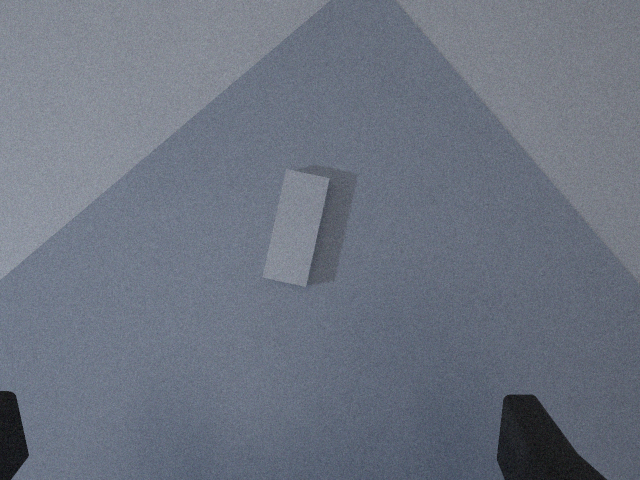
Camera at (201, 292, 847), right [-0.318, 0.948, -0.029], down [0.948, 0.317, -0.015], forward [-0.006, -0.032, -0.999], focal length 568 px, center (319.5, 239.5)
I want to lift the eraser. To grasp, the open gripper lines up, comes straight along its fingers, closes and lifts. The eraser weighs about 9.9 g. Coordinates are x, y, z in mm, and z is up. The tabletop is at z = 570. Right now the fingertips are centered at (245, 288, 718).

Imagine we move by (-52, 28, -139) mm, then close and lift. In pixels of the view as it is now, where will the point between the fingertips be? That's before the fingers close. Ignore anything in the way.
(390, 248)

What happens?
A finger hits the eraser on the way in.
